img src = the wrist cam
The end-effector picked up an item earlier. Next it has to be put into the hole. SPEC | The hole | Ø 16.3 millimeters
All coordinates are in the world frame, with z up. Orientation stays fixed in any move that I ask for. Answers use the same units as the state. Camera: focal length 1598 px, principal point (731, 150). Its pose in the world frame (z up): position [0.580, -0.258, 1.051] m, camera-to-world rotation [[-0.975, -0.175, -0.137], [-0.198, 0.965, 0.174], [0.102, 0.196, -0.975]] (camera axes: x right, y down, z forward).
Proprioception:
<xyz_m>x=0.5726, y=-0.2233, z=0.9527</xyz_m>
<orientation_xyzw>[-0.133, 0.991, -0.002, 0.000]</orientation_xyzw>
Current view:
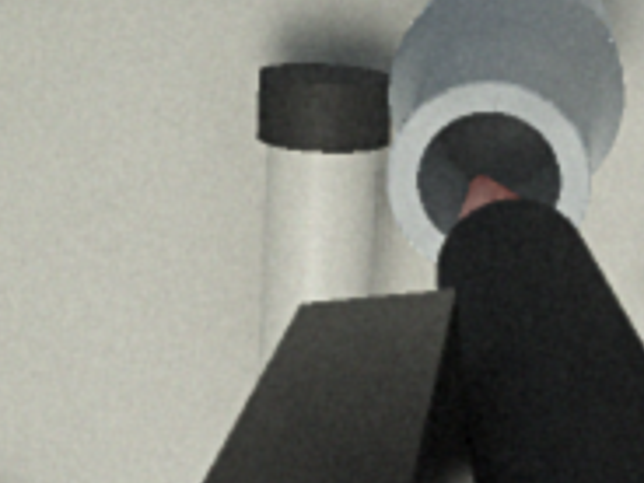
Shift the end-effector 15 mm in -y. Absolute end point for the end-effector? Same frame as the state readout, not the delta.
x=0.5726, y=-0.2383, z=0.9527
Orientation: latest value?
[-0.133, 0.991, -0.002, 0.000]
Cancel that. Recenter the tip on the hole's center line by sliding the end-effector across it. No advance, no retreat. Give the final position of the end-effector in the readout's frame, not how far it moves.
x=0.5720, y=-0.2206, z=0.9527
